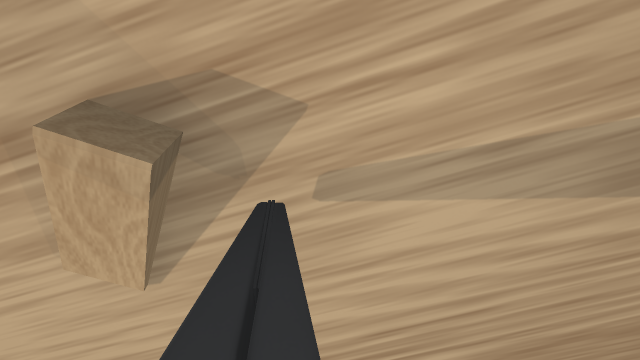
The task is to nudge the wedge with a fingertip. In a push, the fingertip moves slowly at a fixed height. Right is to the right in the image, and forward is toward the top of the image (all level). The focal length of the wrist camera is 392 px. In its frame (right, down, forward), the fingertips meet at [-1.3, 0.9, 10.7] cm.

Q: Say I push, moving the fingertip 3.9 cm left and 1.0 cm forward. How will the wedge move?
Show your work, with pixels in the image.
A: The push goes from [272, 212] to [122, 179].
In the image, it goes mostly left.
The center of mass is at [112, 195]. Projected to the push's height, it's at [109, 198].
The push's line passes above the center of mass.
Pushing left, above the center of mass, turns it counterclockwise.
Answer: It slides, and turns counterclockwise by about 20° (seen from above).
